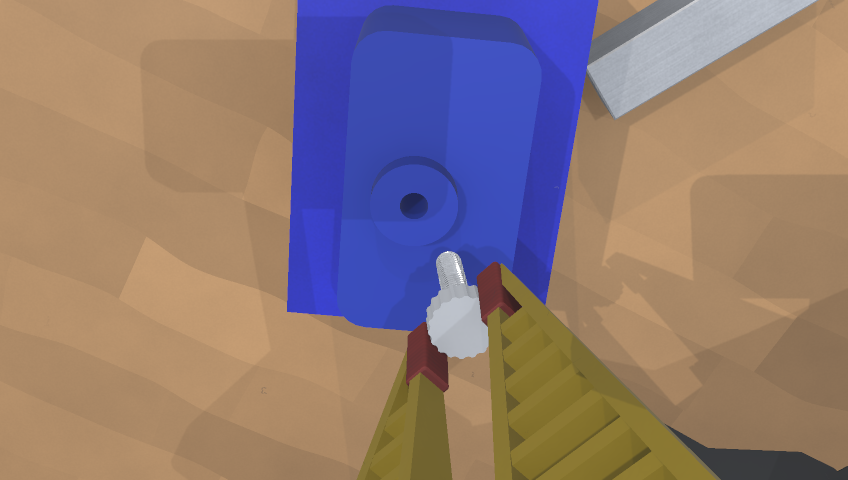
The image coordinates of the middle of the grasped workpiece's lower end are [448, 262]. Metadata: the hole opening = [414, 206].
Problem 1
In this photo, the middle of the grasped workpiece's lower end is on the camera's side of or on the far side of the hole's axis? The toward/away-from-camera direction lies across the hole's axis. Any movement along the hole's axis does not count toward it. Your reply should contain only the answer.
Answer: far side
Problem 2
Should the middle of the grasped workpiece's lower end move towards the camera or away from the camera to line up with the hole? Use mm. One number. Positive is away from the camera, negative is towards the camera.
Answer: -12.8
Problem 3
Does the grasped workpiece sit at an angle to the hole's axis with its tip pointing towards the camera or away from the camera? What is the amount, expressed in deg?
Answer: 0.8 degrees away
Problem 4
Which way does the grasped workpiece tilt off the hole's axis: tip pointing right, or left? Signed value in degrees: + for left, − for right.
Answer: 4.4
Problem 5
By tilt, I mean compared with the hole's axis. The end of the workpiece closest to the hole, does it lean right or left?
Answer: It leans left.
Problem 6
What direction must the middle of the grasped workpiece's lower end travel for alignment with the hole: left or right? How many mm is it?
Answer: 7.8 mm left
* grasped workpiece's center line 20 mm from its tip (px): [457, 302]
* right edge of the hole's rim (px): [428, 205]
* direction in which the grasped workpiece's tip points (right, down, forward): [-0.07, -0.40, 0.91]
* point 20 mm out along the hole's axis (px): [412, 242]
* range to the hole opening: 20.0 cm
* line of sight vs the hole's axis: 22.3 degrees
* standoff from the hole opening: 3.4 mm
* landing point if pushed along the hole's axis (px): [448, 255]
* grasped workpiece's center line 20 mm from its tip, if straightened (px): [450, 303]
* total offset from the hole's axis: 15.0 mm
